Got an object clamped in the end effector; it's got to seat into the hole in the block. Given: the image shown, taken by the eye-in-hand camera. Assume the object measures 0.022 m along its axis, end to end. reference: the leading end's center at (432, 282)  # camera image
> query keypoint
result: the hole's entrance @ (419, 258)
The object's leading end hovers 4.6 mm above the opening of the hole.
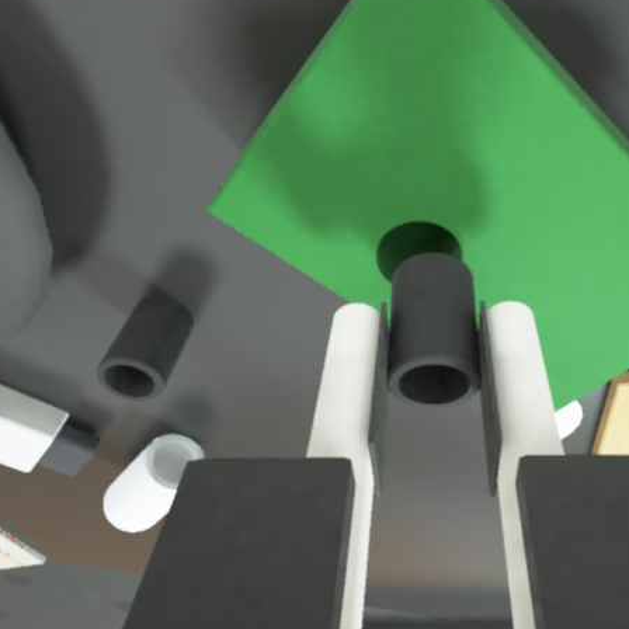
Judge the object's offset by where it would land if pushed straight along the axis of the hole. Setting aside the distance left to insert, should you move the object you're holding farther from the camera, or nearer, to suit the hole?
Nearer
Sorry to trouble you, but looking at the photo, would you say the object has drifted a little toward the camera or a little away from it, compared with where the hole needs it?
away
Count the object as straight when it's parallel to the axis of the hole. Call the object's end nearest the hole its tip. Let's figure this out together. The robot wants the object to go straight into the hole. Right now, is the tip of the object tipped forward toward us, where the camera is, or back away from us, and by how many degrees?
Forward toward us, 8 degrees.
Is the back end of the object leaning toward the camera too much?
No
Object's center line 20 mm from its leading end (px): (433, 374)
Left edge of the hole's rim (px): (375, 258)
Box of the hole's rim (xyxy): [375, 221, 462, 292]
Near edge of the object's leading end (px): (433, 252)
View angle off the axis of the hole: 35°
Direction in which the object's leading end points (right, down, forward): [0.00, -0.75, 0.66]
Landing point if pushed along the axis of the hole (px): (432, 267)
